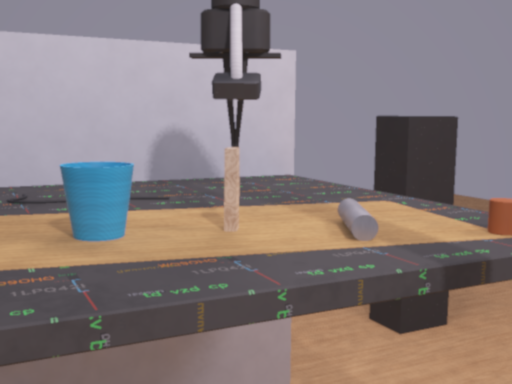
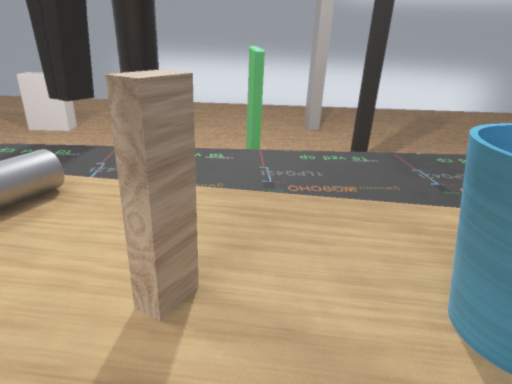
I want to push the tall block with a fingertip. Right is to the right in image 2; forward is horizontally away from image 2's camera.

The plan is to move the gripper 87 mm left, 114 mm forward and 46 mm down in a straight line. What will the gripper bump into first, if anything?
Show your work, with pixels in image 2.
Path of the gripper's tip: (72, 97) to (33, 136)
Height above the table: 101 mm to 55 mm
Nothing is in the way.
Answer: Nothing
